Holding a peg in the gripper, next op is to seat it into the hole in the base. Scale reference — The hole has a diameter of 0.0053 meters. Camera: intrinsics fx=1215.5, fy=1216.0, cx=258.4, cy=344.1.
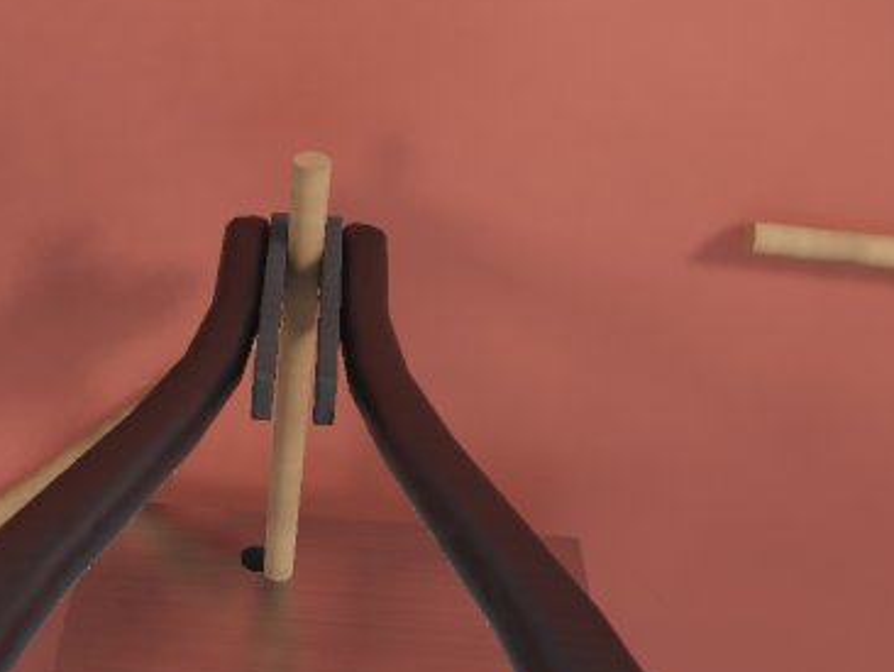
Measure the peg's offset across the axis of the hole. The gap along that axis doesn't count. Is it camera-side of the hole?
Yes.

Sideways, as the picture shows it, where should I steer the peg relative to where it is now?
Further left

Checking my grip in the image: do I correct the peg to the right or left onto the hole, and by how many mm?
Left, 3.2 mm
